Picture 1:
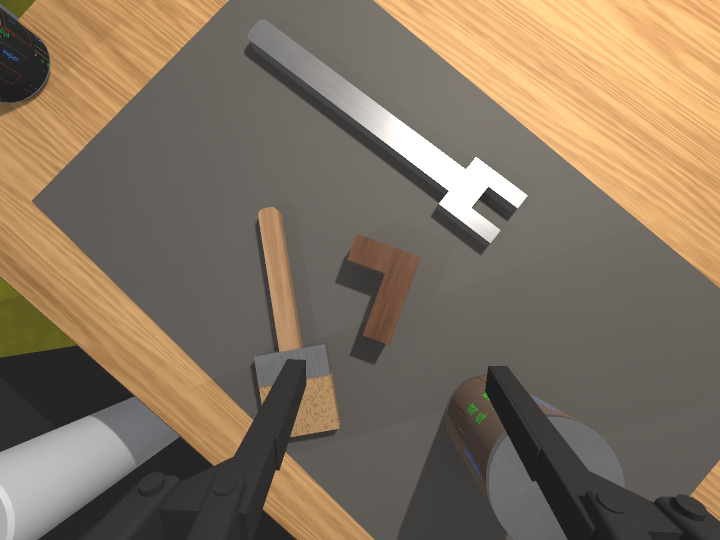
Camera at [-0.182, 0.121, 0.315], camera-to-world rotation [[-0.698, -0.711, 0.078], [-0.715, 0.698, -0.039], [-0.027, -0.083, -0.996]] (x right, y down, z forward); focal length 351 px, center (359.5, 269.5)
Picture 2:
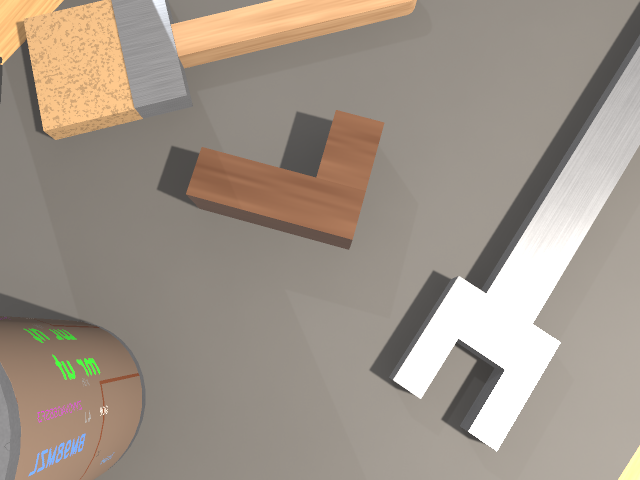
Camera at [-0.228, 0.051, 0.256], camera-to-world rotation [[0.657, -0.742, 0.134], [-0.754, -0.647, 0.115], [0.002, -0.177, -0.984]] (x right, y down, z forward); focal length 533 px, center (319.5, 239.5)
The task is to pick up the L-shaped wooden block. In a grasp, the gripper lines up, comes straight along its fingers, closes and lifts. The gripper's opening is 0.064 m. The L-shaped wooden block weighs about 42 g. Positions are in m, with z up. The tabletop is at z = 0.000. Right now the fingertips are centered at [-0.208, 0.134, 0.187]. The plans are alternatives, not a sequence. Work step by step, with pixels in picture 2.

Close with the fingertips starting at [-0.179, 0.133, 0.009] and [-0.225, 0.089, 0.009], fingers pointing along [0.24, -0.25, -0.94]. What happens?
Open fingertips: [257, 145] and [262, 276]
Their height above the table: 0.009 m
Way in: clear.
The fingers overlap it by 0.022 m from their tips.
Width at the pads: 0.026 m
Once gripped, the pads press on it head-on.
Weight: about 42 g
Center of mass: [300, 187]
The pads can hold that.
Answer: It's held firmly, and lifts cleanly.

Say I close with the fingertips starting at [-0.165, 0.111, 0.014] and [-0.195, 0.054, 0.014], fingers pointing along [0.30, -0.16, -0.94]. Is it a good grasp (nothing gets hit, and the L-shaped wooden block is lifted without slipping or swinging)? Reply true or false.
Open fingertips: [310, 150] and [360, 275]
Their height above the table: 0.014 m
Way in: clear.
The fingers overlap it by 0.017 m from their tips.
Width at the pads: 0.040 m
Once gripped, the pads press on it about 20° from head-on.
Weight: about 42 g
Center of mass: [300, 187]
The pads can hold that.
Answer: true
